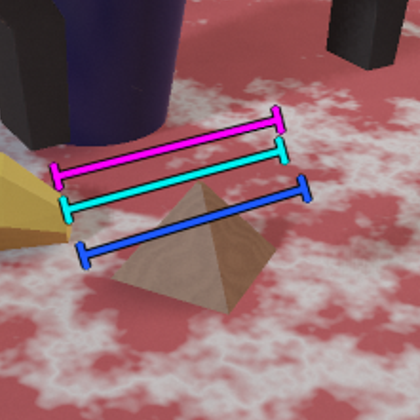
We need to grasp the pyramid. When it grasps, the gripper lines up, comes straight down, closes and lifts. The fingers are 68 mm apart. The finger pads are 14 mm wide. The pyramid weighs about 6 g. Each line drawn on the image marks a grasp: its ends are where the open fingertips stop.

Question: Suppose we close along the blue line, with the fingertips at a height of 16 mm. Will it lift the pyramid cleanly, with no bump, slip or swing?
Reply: No
